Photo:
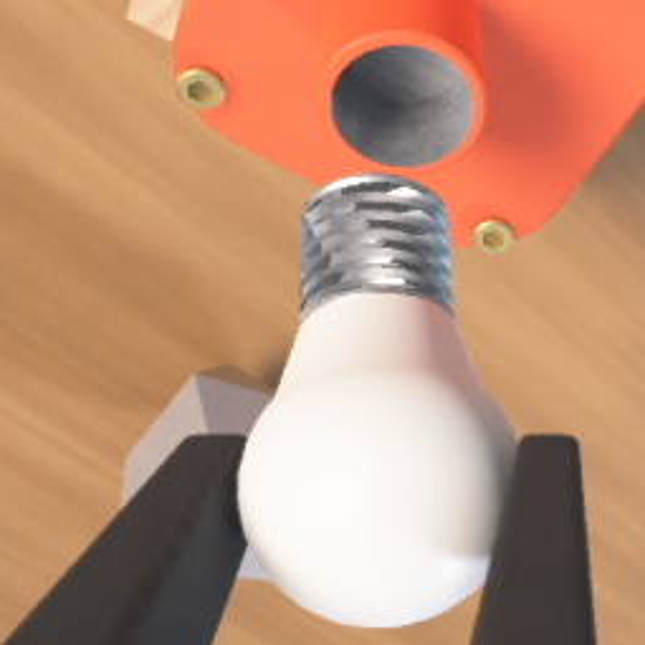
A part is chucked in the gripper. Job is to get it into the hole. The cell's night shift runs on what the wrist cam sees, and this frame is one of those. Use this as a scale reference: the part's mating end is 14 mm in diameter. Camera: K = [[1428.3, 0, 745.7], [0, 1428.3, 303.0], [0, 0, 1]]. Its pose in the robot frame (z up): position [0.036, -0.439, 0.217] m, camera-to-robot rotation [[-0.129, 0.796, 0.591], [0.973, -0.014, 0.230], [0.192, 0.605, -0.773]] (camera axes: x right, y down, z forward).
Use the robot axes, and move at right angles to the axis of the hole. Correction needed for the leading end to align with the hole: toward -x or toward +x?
-x
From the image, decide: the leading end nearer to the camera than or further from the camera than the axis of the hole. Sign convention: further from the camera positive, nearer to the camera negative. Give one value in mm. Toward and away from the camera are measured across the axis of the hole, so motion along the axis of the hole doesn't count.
+2.8
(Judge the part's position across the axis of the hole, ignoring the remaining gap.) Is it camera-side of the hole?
No.
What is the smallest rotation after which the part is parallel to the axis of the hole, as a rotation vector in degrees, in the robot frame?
[2, -18, 0]
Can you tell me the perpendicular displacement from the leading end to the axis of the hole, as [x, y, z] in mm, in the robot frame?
[-2.8, 2.7, 0.0]
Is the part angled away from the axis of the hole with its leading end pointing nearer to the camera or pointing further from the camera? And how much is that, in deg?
18 degrees nearer
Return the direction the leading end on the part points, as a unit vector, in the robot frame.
[-0.31, -0.03, -0.95]
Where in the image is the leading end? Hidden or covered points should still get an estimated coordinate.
(374, 214)
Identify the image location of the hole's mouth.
(402, 108)
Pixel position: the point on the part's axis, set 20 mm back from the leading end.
(381, 394)
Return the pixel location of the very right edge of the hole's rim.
(474, 110)
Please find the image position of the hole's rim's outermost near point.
(403, 44)
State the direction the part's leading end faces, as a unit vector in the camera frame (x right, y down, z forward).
[-0.17, -0.82, 0.54]
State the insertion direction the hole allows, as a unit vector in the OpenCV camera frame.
[-0.19, -0.60, 0.77]
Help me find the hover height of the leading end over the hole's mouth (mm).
15.6
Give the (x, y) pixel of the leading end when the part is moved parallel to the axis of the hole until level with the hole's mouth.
(376, 131)
